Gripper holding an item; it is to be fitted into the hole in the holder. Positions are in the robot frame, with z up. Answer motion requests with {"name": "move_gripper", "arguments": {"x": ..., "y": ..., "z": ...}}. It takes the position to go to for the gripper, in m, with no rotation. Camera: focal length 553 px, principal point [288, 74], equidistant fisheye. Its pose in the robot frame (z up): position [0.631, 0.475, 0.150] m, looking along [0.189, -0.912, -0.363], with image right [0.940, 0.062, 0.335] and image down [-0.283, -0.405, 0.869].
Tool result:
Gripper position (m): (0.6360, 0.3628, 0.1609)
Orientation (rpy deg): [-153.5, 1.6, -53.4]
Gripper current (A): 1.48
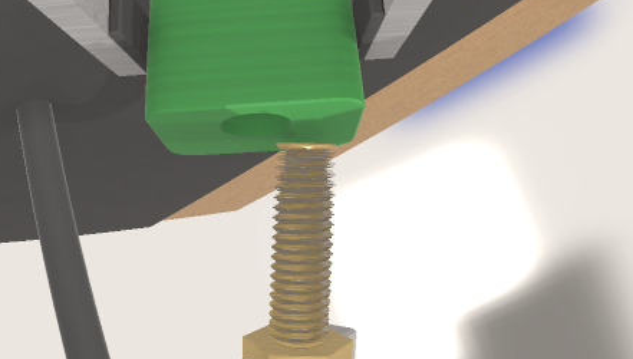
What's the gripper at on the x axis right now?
0.6360
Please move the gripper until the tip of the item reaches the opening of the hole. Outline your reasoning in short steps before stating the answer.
Now at (0.6360, 0.3628, 0.1609)
Move by (-0.0084, 0.0036, -0.0052)
x: 0.6360 - 0.0084 = 0.6276
y: 0.3628 + 0.0036 = 0.3664
z: 0.1609 - 0.0052 = 0.1557
Answer: {"name": "move_gripper", "arguments": {"x": 0.6276, "y": 0.3664, "z": 0.1557}}
